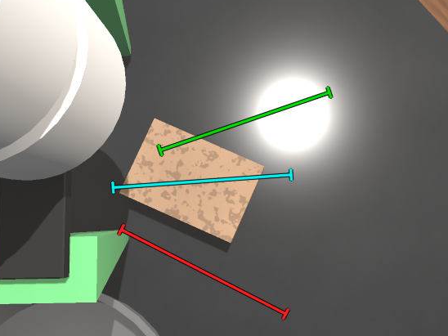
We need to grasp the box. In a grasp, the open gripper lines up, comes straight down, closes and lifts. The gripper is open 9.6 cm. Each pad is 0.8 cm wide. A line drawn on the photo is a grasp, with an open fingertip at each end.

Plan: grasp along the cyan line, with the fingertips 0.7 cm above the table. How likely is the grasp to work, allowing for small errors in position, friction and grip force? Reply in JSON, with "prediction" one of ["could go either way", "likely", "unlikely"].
{"prediction": "likely"}
